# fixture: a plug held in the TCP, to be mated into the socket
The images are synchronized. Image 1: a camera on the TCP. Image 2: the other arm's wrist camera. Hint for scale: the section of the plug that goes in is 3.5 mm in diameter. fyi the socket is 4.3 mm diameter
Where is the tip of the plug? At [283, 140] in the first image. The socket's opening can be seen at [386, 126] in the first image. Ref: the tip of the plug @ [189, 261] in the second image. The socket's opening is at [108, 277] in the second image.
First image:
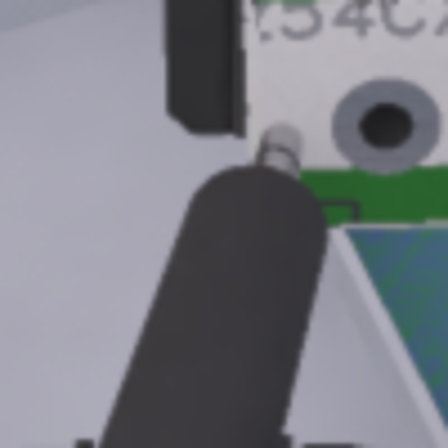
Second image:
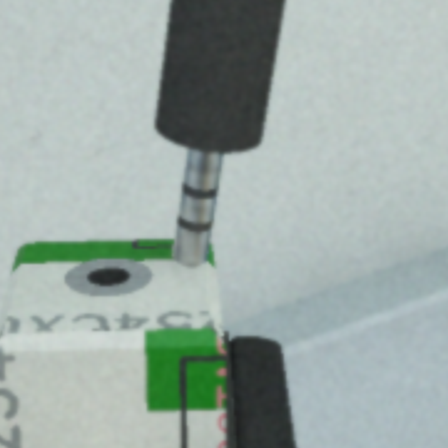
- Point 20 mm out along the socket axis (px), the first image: [400, 275]
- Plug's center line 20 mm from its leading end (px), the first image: [243, 272]
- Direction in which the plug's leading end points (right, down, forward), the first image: [0.13, -0.40, 0.91]
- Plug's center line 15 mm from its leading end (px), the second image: [210, 121]
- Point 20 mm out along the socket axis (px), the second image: [101, 80]
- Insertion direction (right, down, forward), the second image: [0.01, 0.96, 0.29]
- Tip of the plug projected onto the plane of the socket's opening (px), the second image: [189, 273]
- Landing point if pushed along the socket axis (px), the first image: [283, 131]

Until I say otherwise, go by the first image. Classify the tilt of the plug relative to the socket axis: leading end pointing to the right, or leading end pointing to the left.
Right

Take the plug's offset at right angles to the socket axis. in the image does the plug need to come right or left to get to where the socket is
right

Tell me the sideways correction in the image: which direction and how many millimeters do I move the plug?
Right, 8.0 mm

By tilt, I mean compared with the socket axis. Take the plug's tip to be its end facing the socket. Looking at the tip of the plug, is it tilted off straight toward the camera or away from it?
Away

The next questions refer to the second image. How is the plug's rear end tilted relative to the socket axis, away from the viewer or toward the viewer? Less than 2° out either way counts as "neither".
Toward

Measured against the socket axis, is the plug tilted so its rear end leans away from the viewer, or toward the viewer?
Toward

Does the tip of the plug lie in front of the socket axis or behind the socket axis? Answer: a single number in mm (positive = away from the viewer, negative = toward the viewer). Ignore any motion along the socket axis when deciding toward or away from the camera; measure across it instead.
+0.1

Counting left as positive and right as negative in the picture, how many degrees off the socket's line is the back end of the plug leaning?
-8°
